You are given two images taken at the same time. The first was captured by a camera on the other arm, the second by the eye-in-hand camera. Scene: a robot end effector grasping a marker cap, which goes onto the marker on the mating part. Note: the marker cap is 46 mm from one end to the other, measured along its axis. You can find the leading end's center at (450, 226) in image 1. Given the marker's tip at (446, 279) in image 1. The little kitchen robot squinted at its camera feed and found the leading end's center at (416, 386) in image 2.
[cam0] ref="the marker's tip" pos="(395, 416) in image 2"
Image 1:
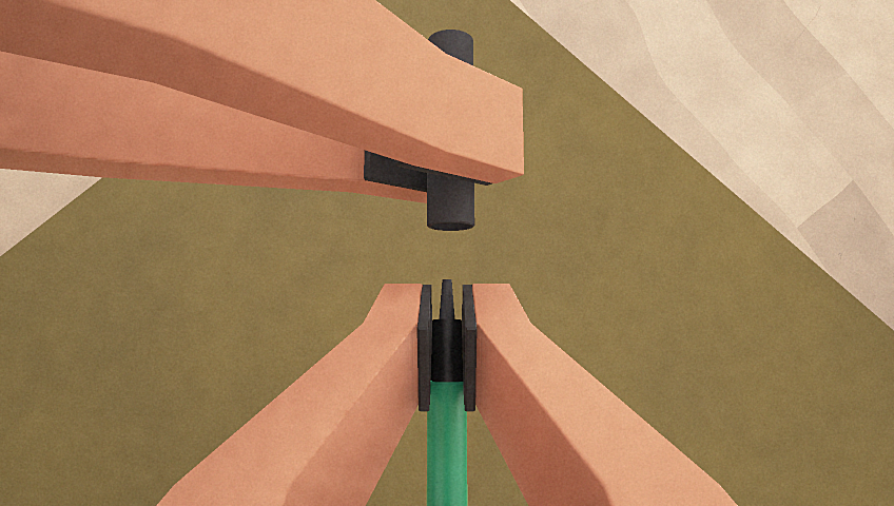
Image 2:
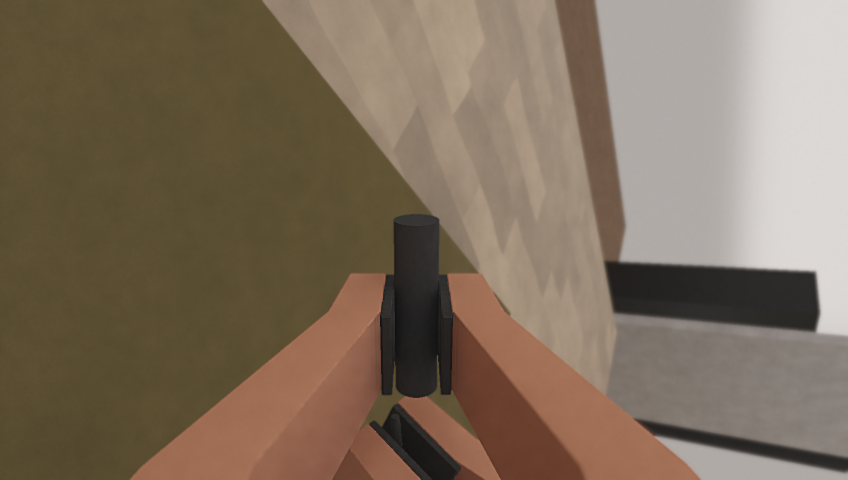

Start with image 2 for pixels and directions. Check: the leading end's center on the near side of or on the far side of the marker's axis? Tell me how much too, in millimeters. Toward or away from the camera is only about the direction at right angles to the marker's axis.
3.6 mm to the near side

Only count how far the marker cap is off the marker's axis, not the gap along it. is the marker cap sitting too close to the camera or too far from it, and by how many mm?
too close to the camera, 3.6 mm

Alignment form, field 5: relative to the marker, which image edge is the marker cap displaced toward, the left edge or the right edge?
Right edge

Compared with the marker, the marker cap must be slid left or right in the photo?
Left

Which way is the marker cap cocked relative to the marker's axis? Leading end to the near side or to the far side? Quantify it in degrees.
0°

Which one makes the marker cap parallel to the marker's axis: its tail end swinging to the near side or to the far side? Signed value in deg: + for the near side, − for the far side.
0
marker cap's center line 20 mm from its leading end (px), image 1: (450, 143)
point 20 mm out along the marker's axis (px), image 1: (446, 198)
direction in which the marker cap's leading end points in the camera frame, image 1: [0.00, 0.99, -0.15]
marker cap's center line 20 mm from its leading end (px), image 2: (416, 318)
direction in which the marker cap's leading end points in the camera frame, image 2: [0.00, 0.96, 0.29]
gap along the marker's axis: 11.7 mm
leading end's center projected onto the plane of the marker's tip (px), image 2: (416, 423)
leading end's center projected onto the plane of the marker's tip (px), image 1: (450, 276)
